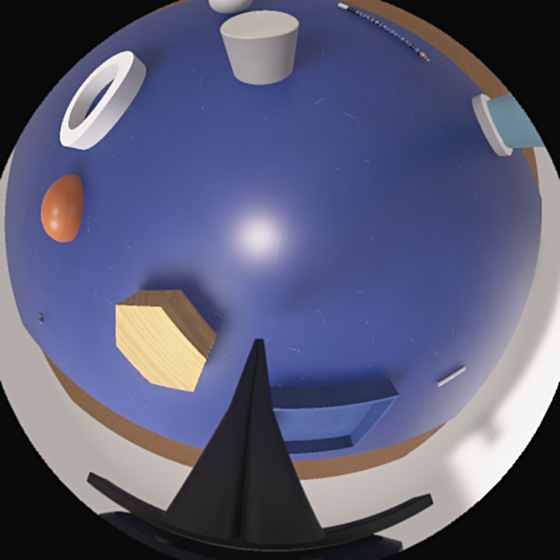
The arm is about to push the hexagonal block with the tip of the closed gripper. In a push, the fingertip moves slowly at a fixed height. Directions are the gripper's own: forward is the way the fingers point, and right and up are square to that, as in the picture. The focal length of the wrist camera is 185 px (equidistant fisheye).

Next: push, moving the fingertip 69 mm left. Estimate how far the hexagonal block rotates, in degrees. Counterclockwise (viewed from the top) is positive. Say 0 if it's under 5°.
11

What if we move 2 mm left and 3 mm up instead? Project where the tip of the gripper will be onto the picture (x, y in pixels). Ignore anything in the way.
(256, 337)

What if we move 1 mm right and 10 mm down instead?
(261, 352)

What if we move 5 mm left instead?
(251, 340)
